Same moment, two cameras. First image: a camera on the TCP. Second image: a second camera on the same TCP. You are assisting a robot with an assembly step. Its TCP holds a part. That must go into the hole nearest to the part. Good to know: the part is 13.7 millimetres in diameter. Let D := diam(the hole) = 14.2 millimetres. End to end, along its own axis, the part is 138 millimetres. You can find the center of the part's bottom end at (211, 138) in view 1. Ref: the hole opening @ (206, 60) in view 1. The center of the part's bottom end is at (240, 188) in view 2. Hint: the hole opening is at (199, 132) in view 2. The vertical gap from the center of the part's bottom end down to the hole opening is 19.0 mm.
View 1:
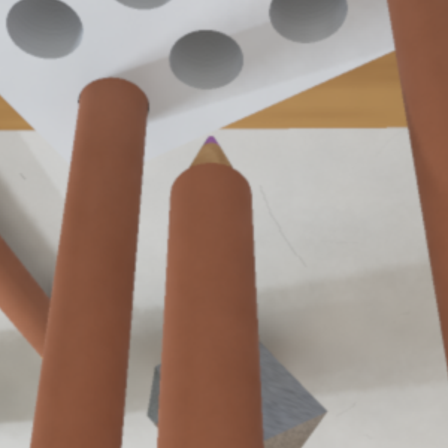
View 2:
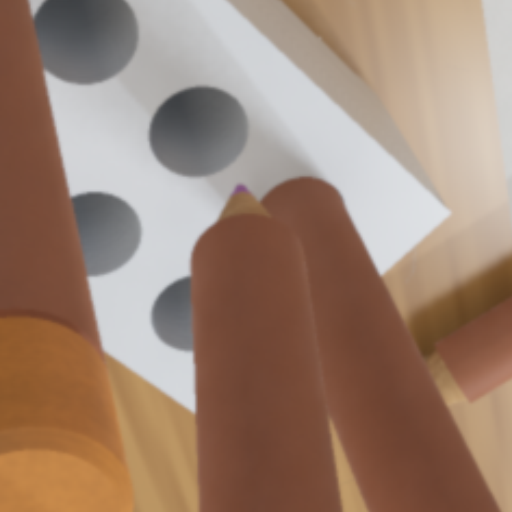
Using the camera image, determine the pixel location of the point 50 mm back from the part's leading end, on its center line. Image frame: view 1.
(210, 338)
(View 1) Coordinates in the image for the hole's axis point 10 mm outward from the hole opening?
(205, 95)
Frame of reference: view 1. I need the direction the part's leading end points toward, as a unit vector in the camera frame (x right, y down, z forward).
[0.00, -0.68, 0.73]
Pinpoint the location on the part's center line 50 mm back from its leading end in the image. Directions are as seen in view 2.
(264, 447)
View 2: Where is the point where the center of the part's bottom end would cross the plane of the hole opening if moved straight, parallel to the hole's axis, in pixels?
(213, 121)
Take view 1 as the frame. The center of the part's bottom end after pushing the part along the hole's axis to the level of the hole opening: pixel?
(212, 70)
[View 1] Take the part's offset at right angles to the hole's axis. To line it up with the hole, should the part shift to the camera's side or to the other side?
the camera's side
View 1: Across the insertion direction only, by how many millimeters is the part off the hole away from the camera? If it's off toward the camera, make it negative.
+2 mm
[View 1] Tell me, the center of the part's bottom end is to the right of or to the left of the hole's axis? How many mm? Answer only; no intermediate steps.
Right, 1 mm
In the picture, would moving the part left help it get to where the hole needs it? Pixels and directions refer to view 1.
Yes
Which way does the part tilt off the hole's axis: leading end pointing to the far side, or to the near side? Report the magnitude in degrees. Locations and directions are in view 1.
Far side, 9°
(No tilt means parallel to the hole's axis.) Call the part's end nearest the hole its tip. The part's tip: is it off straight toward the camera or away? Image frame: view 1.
Away, by 9°.
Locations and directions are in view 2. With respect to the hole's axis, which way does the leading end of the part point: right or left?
Right
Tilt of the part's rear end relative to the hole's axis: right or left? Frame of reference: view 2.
Left
